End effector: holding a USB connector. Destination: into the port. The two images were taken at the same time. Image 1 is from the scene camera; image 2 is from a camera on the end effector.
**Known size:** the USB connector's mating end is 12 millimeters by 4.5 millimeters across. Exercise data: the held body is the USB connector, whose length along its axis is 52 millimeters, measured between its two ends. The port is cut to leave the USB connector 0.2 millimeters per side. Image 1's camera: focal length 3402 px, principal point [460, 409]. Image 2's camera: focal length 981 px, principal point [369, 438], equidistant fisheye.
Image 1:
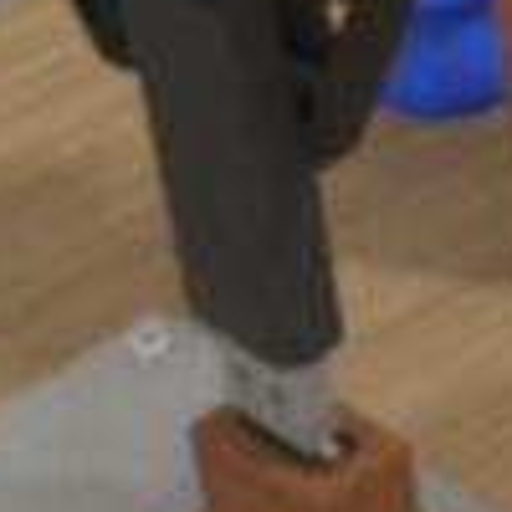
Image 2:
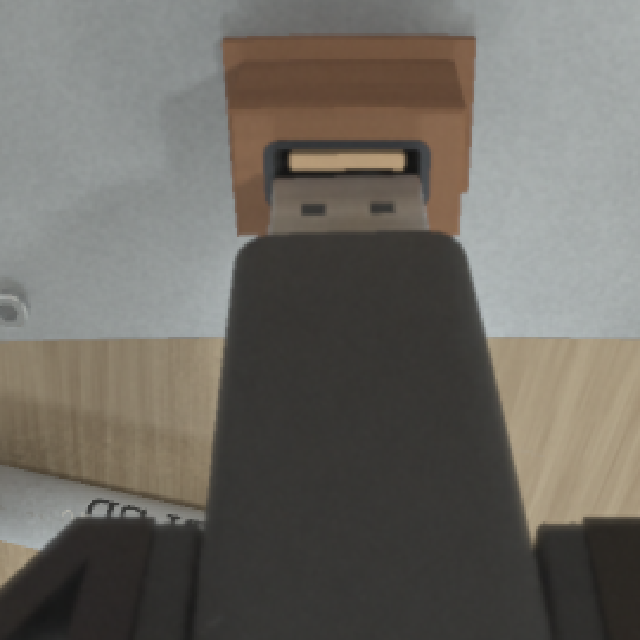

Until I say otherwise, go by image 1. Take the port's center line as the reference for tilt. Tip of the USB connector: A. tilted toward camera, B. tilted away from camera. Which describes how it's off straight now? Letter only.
B
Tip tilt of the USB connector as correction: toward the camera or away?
As correction, the tip should be tilted 3° toward the camera.
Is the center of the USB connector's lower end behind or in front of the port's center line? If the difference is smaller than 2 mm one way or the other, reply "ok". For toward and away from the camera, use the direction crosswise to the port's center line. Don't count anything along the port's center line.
ok
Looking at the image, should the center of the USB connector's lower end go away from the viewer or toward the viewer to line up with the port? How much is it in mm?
away, 0.6 mm
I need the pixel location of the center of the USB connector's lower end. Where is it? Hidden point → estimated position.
[284, 416]
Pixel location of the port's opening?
[296, 432]
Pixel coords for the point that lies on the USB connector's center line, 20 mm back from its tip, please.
[253, 259]
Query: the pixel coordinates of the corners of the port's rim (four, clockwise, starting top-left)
[236, 419], [273, 394], [357, 444], [319, 470]
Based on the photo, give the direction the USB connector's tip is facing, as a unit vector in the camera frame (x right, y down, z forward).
[0.11, 0.74, 0.66]
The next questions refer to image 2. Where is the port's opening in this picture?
[347, 175]
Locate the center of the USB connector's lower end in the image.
[346, 199]
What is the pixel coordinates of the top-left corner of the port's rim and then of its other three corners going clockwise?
[272, 149], [421, 148], [419, 201], [275, 201]
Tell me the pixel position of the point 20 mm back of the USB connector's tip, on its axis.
[354, 343]
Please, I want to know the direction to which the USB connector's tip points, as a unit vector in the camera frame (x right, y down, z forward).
[-0.04, -0.67, 0.74]
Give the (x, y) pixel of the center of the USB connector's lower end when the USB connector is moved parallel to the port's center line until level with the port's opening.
[347, 185]
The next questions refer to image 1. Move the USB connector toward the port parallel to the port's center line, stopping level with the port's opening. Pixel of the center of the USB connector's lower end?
[288, 437]
